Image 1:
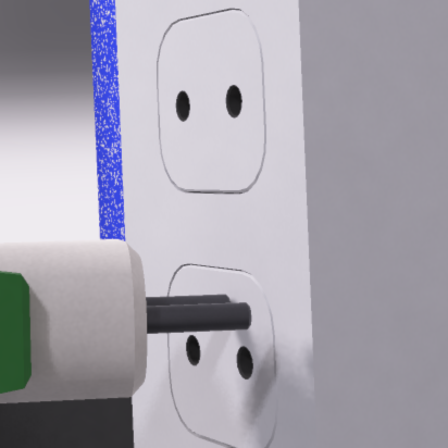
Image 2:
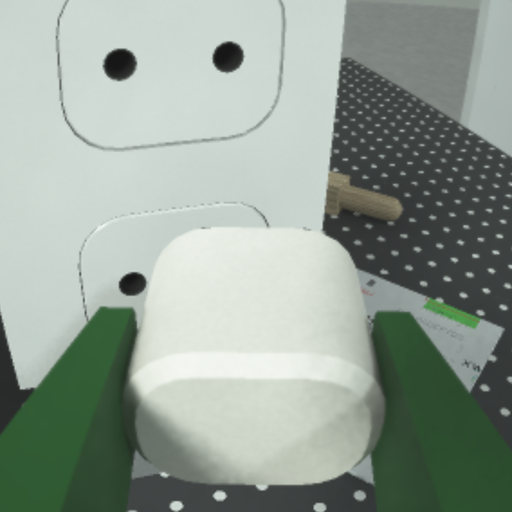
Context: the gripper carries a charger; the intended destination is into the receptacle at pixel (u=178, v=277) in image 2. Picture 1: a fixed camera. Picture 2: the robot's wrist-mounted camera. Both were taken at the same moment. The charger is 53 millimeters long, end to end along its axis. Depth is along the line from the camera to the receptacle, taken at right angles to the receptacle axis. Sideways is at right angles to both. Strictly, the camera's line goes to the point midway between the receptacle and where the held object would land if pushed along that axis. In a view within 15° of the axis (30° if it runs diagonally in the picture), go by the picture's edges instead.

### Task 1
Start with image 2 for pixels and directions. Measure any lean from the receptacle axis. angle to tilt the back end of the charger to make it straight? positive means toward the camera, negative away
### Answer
-9°
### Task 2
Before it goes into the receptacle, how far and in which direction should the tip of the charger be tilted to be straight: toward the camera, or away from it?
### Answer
9° toward the camera
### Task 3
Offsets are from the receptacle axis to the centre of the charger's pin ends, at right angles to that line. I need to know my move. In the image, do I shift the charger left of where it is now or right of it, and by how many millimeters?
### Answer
Left of it, 17.7 mm
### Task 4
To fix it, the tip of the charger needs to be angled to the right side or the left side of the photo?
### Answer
It needs to be angled to the left side.
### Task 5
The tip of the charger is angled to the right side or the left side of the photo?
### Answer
It is angled to the right side.
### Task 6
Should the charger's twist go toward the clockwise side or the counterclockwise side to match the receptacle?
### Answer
clockwise
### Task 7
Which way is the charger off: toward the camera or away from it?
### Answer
Toward the camera, 2.9 mm.
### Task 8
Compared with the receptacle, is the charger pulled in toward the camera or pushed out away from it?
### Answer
Pulled in
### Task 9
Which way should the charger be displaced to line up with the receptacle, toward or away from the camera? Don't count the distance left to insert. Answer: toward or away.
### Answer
away
